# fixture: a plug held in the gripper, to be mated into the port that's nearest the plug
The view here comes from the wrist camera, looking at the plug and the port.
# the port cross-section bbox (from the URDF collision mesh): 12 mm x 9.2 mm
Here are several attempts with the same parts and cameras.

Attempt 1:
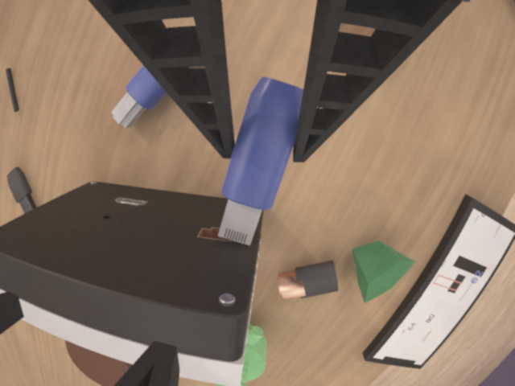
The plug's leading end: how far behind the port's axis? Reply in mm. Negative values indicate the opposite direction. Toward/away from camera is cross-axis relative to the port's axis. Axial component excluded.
-3.4
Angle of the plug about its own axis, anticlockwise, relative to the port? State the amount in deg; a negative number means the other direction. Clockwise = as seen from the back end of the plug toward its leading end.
2
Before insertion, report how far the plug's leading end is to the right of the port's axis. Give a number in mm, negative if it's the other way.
6.7
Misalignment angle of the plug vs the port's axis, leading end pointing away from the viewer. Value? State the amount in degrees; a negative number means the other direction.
1
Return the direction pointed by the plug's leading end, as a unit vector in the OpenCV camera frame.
[-0.30, 0.91, 0.29]

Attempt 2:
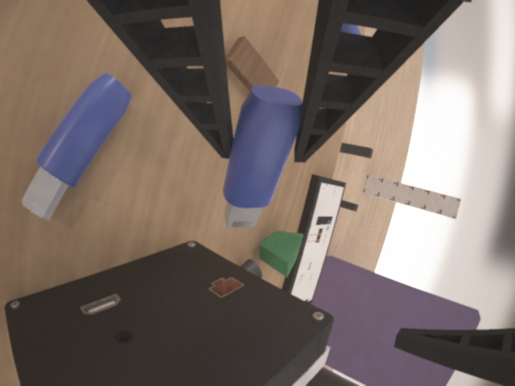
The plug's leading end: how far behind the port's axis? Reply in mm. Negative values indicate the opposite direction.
10.0
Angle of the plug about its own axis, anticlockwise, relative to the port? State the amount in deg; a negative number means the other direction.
-30
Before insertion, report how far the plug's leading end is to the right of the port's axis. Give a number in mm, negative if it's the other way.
4.6
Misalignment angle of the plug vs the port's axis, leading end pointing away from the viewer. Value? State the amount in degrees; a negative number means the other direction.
26
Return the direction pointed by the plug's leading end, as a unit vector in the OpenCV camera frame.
[-0.23, 0.71, 0.67]

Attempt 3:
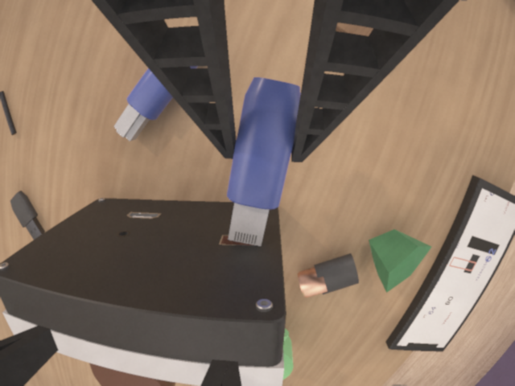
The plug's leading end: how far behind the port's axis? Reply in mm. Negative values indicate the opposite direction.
-1.4
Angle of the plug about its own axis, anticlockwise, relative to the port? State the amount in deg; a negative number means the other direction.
0
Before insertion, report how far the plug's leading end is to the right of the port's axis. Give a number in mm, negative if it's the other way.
2.5
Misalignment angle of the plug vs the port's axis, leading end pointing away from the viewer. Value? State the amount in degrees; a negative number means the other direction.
1
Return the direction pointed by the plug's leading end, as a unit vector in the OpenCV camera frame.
[-0.19, 0.93, 0.30]

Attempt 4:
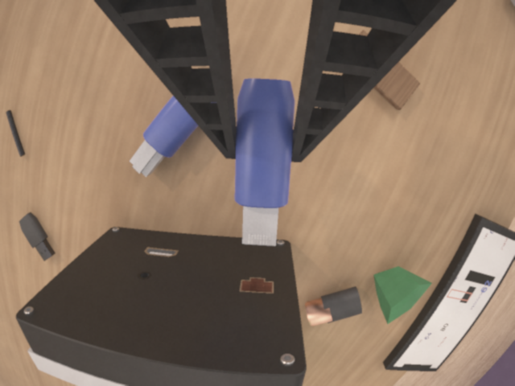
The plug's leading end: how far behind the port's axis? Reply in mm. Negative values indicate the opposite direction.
0.0
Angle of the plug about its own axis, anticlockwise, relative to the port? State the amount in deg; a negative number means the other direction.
0
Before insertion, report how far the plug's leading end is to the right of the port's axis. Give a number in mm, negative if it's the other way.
0.0
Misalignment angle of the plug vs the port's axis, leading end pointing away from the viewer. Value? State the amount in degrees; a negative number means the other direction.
0
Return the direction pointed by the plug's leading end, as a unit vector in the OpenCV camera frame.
[-0.04, 0.96, 0.29]
